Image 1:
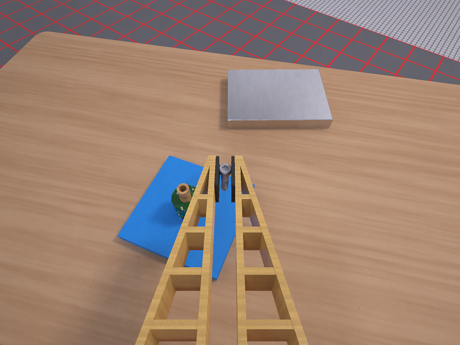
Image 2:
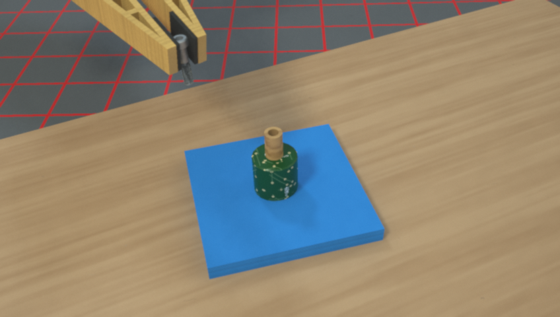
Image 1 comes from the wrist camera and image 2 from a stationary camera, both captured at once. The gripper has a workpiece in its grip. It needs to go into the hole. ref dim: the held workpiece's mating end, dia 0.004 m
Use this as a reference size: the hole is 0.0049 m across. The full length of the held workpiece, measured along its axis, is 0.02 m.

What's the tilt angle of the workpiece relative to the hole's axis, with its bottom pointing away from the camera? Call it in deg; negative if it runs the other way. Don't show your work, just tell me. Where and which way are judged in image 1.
2
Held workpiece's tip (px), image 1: (224, 187)
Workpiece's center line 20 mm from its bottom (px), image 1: (225, 168)
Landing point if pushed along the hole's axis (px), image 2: (198, 140)
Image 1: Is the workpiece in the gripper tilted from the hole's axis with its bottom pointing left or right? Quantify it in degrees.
Left, 2°
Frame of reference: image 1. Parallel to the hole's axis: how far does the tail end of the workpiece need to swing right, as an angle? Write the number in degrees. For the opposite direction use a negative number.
-2
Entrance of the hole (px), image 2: (273, 132)
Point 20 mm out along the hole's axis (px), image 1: (177, 172)
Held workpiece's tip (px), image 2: (188, 82)
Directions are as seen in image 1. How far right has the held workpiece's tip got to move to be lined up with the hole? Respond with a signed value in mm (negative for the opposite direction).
-25
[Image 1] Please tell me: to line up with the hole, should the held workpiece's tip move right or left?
Left
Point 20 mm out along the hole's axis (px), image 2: (271, 95)
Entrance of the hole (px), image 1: (182, 188)
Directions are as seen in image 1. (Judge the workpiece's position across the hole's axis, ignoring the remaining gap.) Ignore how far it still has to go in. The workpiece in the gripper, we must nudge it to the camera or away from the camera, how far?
Away from the camera, 22 mm.
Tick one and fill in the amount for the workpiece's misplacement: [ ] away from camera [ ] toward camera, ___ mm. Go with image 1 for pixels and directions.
Toward camera, 22 mm
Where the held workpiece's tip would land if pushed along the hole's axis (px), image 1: (225, 210)
